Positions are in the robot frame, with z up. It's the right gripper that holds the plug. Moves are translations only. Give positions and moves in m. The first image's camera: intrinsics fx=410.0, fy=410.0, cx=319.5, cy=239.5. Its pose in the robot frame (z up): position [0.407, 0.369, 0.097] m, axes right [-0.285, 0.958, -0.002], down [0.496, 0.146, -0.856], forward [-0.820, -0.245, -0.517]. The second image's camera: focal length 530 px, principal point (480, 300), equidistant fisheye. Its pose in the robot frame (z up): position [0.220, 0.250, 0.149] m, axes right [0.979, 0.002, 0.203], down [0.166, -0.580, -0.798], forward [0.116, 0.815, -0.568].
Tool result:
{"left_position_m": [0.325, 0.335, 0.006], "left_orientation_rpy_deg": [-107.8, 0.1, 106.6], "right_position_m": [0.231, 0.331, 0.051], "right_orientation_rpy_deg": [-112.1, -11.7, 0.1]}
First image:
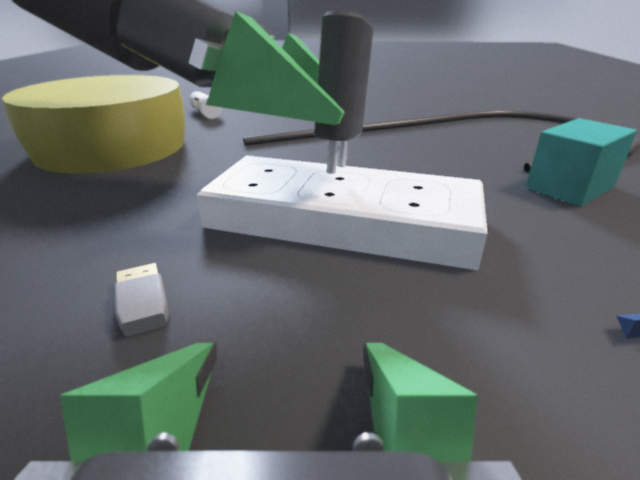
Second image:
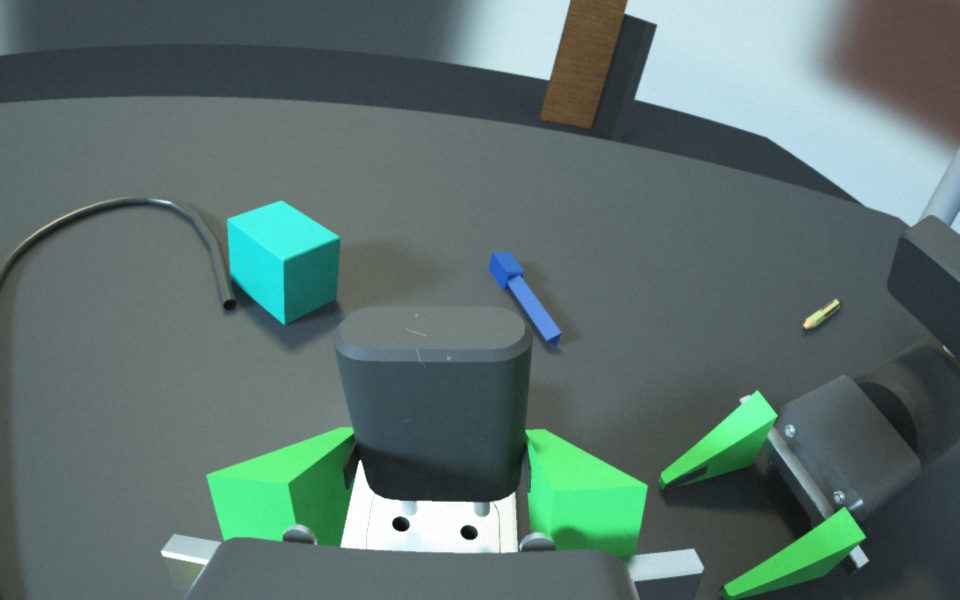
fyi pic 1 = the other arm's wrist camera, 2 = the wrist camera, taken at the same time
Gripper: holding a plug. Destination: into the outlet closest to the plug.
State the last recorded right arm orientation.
[-112.1, -11.7, 0.1]
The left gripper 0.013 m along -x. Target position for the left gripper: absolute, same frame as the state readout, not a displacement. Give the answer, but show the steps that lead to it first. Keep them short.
Now at [0.325, 0.335, 0.006]
Move by [-0.013, 0.000, 0.000]
x: 0.325 - 0.013 = 0.312
y: 0.335 + 0.000 = 0.335
z: 0.006 + 0.000 = 0.006
So: [0.312, 0.335, 0.006]
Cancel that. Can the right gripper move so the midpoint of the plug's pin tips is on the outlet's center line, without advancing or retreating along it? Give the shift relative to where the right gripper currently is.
[-0.002, -0.001, 0.000]
